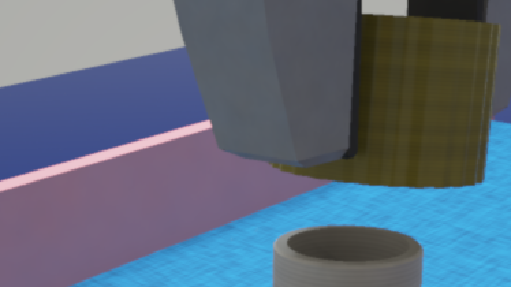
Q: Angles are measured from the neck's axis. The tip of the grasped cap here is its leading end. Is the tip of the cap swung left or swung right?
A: It's swung left.
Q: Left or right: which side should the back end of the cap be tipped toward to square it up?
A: Left
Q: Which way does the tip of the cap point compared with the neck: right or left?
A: Left
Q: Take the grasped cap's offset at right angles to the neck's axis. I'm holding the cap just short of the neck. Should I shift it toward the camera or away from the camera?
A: I should shift it toward the camera.
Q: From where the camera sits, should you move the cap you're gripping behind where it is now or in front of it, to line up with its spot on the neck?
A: In front
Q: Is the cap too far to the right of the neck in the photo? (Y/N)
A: Y
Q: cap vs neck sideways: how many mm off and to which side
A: 2.3 mm, right
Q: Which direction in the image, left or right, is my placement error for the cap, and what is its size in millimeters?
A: Right, 2.3 mm
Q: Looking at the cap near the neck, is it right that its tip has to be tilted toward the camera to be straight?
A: No
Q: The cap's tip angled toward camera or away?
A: toward
